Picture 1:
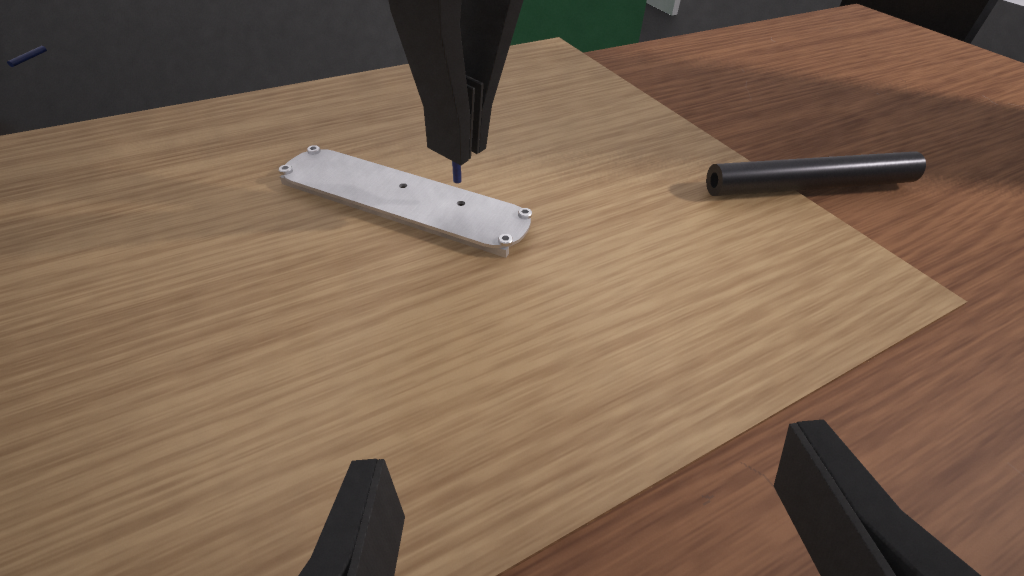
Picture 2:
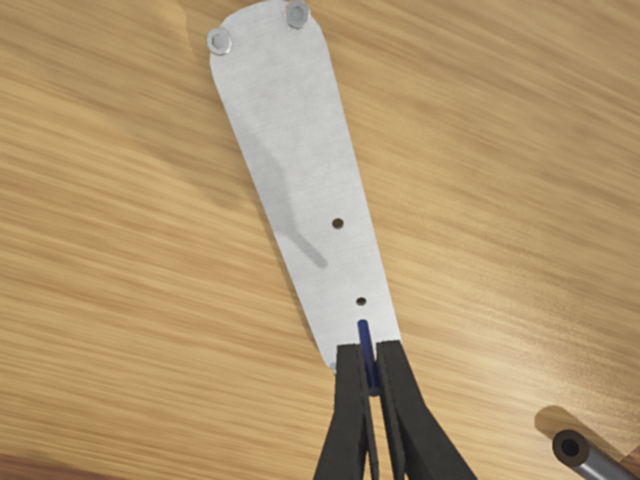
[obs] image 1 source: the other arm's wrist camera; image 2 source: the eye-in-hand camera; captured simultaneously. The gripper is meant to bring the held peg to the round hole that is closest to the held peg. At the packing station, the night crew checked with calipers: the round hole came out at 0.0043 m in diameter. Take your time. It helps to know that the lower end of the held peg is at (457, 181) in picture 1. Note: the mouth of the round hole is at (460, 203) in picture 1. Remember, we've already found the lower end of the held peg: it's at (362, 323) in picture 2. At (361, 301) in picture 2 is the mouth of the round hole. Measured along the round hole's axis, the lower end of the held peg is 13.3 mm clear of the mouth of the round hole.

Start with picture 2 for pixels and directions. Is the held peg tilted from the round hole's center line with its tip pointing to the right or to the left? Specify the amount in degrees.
0.0°
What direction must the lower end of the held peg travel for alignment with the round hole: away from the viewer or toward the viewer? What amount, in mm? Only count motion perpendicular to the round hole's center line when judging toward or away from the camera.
0.7 mm away
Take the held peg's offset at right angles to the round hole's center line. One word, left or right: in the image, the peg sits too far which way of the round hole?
left
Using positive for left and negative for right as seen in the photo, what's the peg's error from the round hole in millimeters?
+0.9 mm
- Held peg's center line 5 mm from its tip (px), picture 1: (456, 171)
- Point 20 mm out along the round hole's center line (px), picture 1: (459, 168)
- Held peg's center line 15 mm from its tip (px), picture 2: (368, 355)
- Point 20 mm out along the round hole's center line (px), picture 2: (367, 337)
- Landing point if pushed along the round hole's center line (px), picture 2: (358, 300)
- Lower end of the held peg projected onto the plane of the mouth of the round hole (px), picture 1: (458, 203)
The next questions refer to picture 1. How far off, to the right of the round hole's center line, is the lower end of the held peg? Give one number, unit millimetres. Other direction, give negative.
-1.1
